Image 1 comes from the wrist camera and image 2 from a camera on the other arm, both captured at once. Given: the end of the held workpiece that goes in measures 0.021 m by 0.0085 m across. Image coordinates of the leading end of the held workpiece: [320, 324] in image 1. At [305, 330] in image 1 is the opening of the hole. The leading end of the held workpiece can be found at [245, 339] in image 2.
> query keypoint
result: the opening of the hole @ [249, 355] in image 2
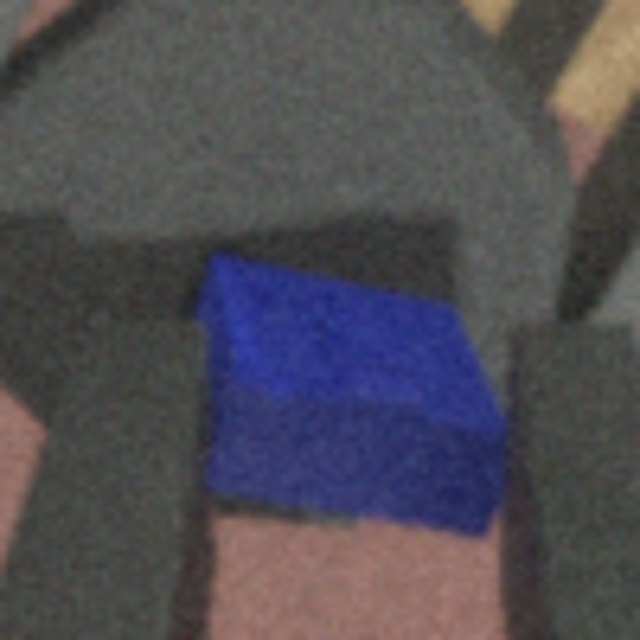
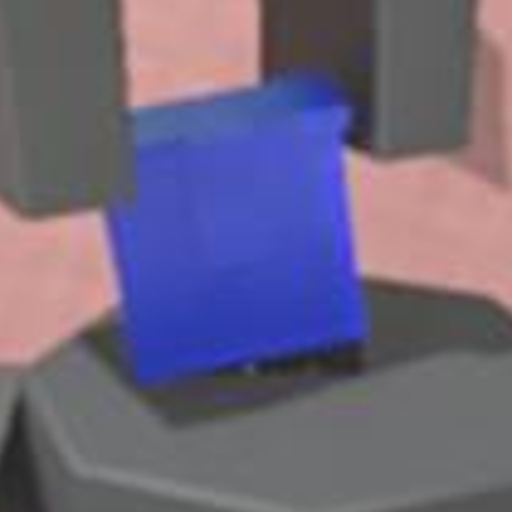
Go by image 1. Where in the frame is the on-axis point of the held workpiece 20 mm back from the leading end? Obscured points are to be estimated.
[358, 444]

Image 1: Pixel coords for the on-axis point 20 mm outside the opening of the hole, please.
[295, 458]

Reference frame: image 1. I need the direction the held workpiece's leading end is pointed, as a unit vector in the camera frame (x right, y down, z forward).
[-0.14, -0.41, 0.90]

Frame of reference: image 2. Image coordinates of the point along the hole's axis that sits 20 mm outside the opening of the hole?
[247, 153]

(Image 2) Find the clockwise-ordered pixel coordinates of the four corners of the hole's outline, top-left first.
[142, 335], [360, 337], [363, 375], [132, 373]

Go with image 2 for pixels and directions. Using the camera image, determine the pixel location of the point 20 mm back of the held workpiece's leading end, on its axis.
[212, 142]

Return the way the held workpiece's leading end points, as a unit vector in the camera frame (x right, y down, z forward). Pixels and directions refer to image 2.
[0.13, 0.86, 0.50]

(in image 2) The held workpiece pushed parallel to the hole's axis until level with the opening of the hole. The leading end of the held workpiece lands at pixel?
[246, 366]

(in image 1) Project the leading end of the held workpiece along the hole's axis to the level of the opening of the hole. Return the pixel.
[321, 309]

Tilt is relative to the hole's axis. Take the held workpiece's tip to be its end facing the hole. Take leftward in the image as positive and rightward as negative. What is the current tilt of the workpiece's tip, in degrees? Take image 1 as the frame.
10°

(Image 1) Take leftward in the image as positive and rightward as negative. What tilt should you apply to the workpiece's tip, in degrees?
-10°

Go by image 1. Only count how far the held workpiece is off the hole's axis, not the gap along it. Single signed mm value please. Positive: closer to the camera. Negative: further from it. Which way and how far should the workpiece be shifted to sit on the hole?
-2

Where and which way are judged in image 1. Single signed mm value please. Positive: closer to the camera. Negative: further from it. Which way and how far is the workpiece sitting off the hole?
2

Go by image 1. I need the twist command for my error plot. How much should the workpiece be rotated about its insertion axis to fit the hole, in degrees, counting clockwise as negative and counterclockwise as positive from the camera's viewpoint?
-12°

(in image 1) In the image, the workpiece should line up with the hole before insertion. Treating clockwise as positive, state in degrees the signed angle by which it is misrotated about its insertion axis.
-12°

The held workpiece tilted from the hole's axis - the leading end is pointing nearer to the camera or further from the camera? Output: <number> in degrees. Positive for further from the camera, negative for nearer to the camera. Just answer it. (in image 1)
+3

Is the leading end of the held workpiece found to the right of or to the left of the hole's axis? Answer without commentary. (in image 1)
Right

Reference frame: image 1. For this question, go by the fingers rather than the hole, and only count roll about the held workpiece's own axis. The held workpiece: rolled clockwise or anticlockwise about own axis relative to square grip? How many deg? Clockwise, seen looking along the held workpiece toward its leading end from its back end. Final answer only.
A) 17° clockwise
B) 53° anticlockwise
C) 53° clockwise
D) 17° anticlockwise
A

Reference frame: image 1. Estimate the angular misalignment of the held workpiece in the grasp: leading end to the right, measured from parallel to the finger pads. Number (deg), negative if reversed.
-9

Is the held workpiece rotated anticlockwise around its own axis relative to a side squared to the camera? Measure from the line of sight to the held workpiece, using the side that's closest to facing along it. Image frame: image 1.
No
